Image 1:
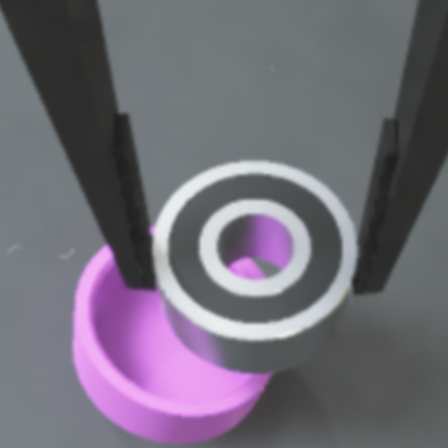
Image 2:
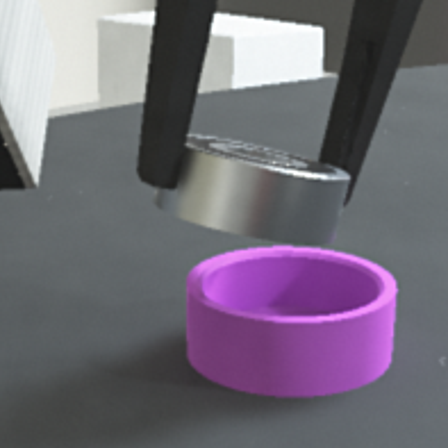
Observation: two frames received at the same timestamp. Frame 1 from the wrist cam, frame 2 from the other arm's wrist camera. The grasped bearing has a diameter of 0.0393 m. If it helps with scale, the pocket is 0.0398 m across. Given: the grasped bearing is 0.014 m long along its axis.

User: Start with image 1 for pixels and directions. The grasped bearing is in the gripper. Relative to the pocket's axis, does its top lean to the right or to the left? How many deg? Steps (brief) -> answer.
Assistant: Leading end at (254, 289)
10 mm back along its center line: (255, 259)
If it were straight, that would be at (267, 260)
The difference has a component of 12.0 px to the left
At about 5.16 px/mm, that's 12.0 / 5.16 = 2.3 mm
Its top leans asin(2.3 / 10) = 13° that way, so its leading end points to the right
So: Left, 13 degrees
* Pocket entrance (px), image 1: (183, 317)
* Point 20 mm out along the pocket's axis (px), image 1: (199, 265)
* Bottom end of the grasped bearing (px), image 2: (244, 219)
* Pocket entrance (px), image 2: (291, 281)
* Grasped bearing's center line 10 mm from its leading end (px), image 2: (254, 173)
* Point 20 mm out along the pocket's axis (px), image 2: (294, 195)
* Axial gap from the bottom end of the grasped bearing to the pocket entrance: 16.3 mm
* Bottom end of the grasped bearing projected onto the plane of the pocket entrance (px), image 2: (243, 290)
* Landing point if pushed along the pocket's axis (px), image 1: (237, 328)
